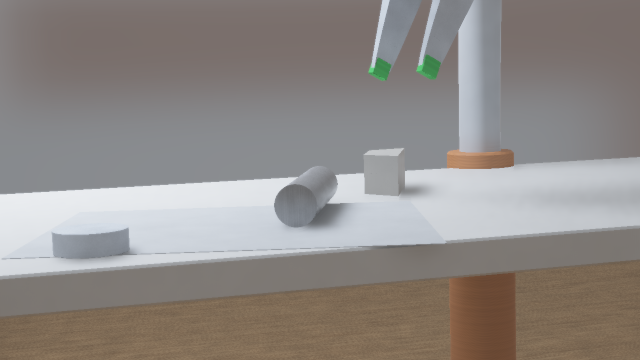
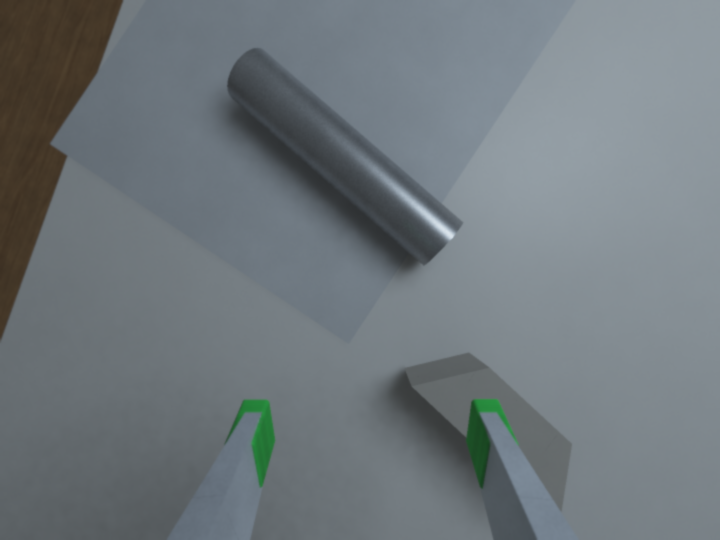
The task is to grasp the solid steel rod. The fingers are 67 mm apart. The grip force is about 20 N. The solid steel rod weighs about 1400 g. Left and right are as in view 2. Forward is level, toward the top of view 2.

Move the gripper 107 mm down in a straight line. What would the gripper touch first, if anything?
The trapezoidal plastic block
